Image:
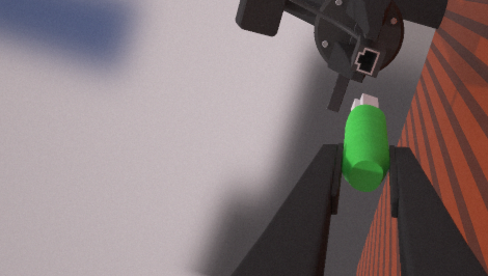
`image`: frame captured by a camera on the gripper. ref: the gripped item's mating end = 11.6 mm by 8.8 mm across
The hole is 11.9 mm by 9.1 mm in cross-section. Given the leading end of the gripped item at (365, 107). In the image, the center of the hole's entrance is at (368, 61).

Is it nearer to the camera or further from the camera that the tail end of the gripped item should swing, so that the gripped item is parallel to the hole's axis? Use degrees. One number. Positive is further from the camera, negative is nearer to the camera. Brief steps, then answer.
If it were straight, the gripped item would be seen about 24° from end-on
It's seen about 24° from end-on
Its tail end leans 24 - 24 = 0°
Answer: 0
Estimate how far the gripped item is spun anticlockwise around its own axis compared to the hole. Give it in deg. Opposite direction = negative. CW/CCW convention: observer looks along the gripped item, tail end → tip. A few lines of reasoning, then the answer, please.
Across its tip, its midline runs from (355, 104) to (375, 110)
Matched to the hole, that would run from (355, 104) to (375, 110)
So it's rolled about 0°
Answer: 0
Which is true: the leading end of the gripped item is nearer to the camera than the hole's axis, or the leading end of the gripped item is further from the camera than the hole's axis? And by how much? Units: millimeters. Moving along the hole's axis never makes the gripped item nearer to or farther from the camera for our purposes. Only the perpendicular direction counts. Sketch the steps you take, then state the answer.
Tip at (365, 107), hole at (368, 61)
Gap along the axis ≈ 63.7 mm
Pushed straight in, it lands at (365, 59)
Its miss has a component of 1.6 px nearer to the camera
Scale that way ≈ 1.73 px/mm
Offset = 1.6 / 1.73 = 0.9 mm
Answer: nearer, 0.9 mm
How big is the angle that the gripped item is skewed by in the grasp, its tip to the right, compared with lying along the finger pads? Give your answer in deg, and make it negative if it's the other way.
-1
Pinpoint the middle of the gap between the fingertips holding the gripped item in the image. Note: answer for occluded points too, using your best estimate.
(366, 152)
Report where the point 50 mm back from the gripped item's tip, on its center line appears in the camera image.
(365, 172)
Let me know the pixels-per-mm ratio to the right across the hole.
1.8
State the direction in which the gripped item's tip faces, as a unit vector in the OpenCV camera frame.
[0.05, -0.37, 0.93]
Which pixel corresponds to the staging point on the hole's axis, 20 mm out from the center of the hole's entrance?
(368, 73)
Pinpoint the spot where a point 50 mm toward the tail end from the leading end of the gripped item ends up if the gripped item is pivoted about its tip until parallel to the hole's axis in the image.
(365, 172)
